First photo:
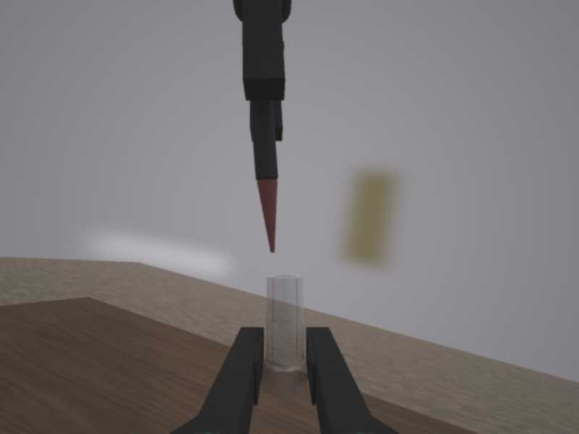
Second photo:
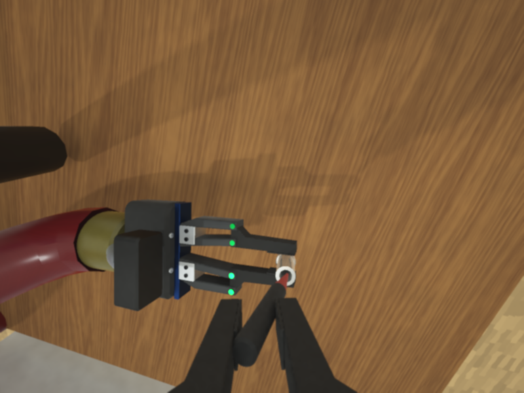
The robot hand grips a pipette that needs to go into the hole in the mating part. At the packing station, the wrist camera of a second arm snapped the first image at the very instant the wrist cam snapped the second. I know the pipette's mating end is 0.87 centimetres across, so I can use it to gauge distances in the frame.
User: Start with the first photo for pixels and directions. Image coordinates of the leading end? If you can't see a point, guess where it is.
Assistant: (272, 252)
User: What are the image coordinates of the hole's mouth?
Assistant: (284, 276)
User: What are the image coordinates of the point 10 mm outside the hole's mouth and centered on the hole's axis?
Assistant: (284, 251)
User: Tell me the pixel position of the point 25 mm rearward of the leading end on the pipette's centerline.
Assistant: (268, 192)
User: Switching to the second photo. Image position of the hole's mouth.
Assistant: (285, 276)
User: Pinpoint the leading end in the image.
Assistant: (287, 274)
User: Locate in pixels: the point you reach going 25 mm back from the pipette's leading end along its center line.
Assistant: (280, 287)
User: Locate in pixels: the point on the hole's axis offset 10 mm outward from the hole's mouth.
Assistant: (285, 281)
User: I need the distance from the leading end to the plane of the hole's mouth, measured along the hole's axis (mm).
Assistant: 9.5 mm
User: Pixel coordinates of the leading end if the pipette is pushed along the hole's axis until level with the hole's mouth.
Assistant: (287, 269)
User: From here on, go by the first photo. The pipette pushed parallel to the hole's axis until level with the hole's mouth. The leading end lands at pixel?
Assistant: (272, 276)
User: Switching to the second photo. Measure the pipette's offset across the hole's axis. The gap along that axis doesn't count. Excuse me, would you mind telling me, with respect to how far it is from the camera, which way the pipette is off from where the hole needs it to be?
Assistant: Too near the camera
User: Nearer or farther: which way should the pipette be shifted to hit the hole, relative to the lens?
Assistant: Farther
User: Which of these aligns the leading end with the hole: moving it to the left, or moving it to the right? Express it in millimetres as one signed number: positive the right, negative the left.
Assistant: -1.2
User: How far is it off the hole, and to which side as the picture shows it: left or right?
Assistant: 1.2 mm to the right
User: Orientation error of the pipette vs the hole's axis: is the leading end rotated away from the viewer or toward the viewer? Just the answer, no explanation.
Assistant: Away
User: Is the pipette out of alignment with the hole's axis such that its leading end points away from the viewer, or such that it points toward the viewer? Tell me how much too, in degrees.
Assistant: Away, 4.7 degrees
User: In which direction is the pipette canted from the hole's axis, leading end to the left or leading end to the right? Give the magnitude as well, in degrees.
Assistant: Right, 10.1 degrees
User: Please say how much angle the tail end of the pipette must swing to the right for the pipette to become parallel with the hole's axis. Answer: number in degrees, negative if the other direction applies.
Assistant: 10.1
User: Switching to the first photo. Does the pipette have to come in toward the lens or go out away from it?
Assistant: in
